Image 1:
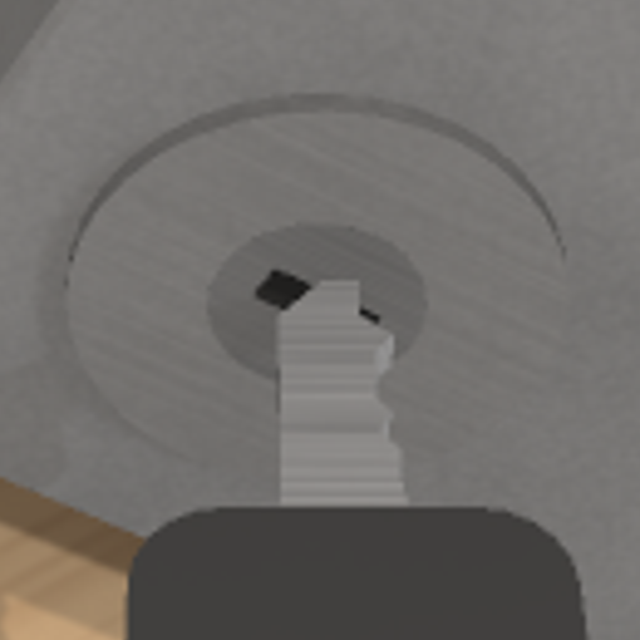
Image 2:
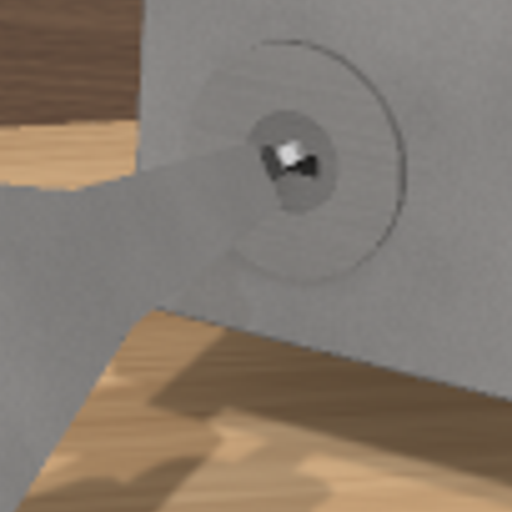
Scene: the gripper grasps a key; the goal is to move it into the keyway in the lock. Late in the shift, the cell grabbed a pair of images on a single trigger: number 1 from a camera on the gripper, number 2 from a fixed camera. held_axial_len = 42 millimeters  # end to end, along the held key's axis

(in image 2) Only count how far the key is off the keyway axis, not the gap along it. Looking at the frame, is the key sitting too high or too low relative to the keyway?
Too high

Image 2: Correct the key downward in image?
Yes

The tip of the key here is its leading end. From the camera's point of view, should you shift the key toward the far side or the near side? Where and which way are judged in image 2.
The far side

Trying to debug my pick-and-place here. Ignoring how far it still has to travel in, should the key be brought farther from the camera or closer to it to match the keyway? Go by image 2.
Farther

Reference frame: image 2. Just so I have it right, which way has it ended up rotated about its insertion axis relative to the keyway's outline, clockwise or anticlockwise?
Anticlockwise

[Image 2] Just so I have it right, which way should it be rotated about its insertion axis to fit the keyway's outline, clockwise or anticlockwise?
Clockwise

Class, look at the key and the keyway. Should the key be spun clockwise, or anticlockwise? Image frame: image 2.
clockwise
